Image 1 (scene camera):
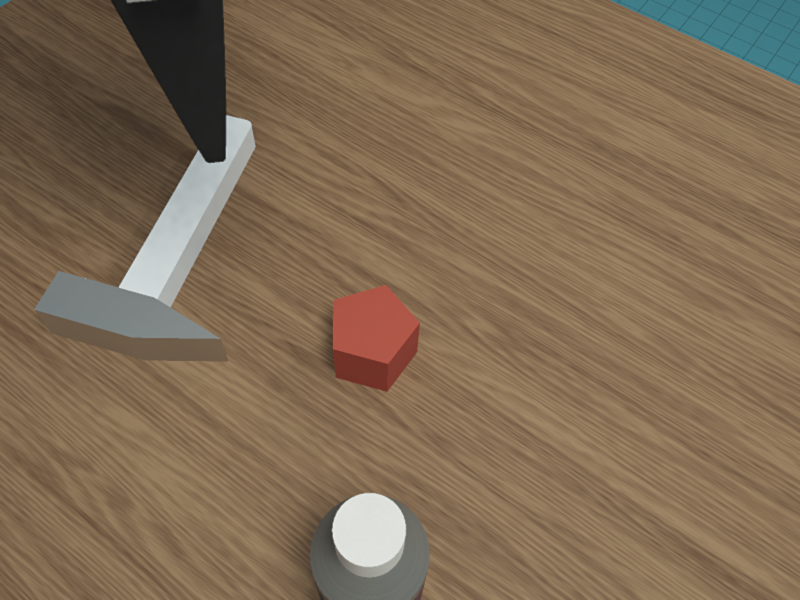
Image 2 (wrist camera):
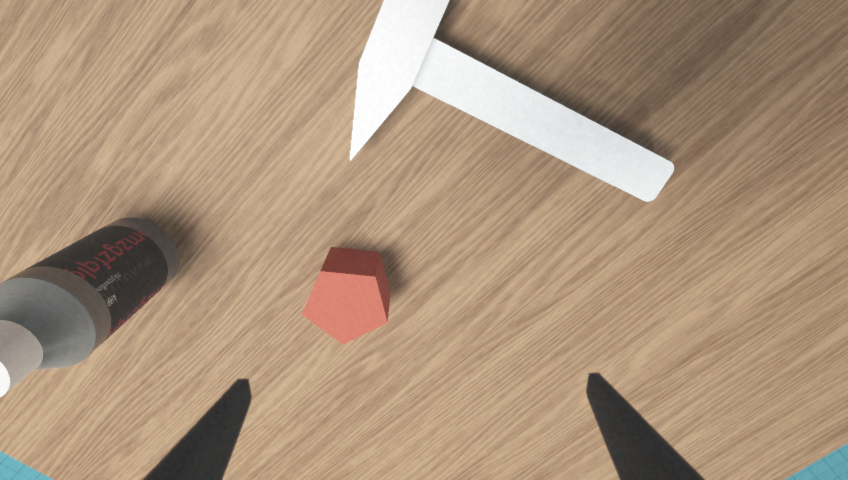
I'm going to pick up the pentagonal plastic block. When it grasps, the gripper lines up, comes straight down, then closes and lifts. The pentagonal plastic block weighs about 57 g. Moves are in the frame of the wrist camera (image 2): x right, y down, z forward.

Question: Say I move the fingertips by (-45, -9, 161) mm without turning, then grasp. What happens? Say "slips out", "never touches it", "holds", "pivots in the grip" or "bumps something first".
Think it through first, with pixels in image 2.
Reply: Open fingertips: (278, 285) and (417, 283)
Their height above the table: 27 mm
Way in: clear.
The fingers overlap it by 9 mm from their tips.
Width at the pads: 42 mm
Once gripped, the pads press on it about 20° from head-on.
Weight: about 57 g
Center of mass: (349, 292), 10 mm horizontally from the middle of where it's gripped
The pads can hold that.
Answer: holds

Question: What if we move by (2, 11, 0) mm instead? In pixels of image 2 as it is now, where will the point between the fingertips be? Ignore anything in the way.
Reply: (426, 428)

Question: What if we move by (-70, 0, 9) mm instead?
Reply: (160, 374)

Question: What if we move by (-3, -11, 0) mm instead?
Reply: (407, 341)
